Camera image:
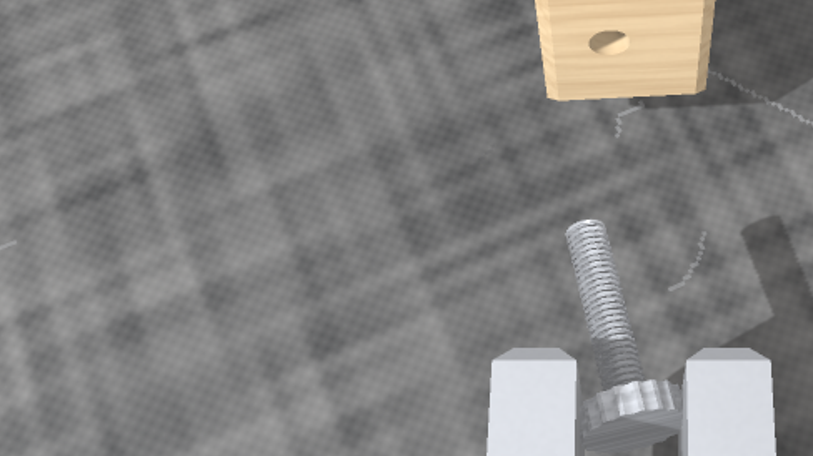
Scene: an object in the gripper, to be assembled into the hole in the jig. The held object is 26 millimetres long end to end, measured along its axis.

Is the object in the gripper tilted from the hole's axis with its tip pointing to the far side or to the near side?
far side
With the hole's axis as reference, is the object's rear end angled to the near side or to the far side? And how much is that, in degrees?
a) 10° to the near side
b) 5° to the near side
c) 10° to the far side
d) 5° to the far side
b
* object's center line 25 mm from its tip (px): (633, 423)
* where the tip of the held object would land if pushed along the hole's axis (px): (576, 39)
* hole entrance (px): (609, 42)
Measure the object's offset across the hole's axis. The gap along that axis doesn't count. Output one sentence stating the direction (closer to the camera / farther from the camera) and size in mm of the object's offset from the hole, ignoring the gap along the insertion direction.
The object is 1.1 mm closer to the camera.
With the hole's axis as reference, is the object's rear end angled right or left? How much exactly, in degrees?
right, 10°
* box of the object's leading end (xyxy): [565, 218, 604, 240]
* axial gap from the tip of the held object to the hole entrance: 27.7 mm
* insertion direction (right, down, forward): [-0.06, -0.89, 0.45]
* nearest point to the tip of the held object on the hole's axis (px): (621, 231)
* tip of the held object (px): (585, 229)
